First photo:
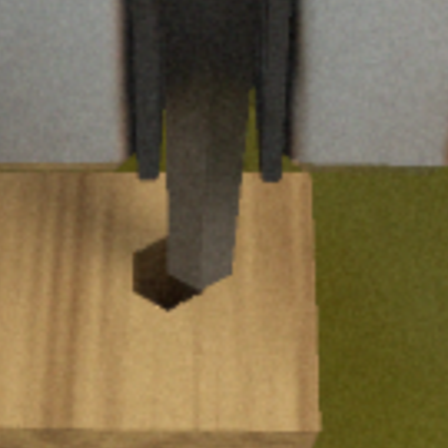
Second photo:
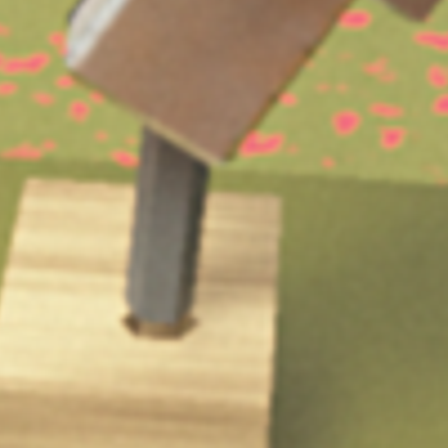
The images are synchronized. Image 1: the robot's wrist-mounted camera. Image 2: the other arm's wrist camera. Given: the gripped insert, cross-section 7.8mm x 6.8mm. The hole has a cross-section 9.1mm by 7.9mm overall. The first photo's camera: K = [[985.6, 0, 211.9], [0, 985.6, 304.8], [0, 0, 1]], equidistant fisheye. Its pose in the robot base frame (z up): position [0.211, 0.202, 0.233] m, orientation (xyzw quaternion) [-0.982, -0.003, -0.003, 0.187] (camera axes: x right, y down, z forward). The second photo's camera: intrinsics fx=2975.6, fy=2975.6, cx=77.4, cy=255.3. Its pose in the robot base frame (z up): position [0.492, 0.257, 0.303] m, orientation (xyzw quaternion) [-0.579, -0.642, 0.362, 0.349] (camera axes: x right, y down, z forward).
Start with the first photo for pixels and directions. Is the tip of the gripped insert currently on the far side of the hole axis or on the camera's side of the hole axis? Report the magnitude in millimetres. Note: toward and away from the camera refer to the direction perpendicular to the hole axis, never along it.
camera's side, 0.3 mm

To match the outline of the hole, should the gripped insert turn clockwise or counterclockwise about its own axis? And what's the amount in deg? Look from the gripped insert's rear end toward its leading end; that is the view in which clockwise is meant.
0°

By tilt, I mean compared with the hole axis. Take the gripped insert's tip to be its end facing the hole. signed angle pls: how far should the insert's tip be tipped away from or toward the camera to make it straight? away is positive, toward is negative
+3°

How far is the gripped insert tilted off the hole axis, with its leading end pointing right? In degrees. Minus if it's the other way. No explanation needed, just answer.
-2

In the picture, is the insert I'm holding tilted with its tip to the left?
Yes
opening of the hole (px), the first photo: (168, 272)
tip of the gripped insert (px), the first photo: (200, 258)
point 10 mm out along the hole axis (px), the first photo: (165, 233)
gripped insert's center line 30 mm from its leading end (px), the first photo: (207, 88)
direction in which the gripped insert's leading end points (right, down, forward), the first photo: [-0.03, 0.42, 0.91]
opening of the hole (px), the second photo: (158, 320)
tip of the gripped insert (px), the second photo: (157, 307)
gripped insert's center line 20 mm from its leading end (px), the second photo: (176, 149)
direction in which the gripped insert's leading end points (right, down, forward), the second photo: [-0.09, 0.85, 0.52]
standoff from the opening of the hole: 3.9 mm
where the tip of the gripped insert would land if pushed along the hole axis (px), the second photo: (156, 337)
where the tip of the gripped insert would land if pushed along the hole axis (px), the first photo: (200, 273)
